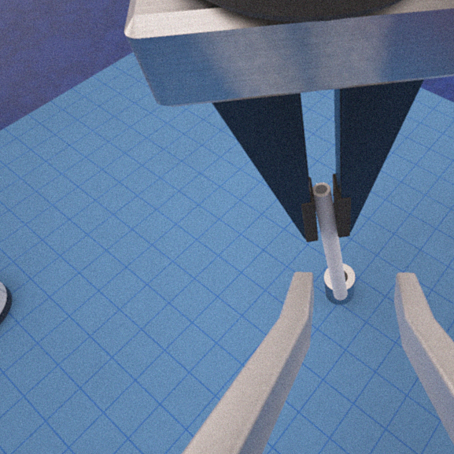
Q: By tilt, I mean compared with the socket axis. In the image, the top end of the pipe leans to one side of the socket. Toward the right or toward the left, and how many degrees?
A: Toward the left, 5°

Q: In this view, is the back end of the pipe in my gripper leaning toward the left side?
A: Yes

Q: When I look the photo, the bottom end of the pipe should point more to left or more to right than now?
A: left

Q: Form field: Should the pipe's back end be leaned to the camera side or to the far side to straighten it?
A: The back end should be leaned 3° to the camera side.

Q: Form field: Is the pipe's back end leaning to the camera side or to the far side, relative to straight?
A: The back end leans 3° to the far side.

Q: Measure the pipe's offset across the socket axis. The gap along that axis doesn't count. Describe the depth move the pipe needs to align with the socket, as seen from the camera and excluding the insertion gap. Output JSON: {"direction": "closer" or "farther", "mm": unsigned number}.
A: {"direction": "farther", "mm": 12.8}
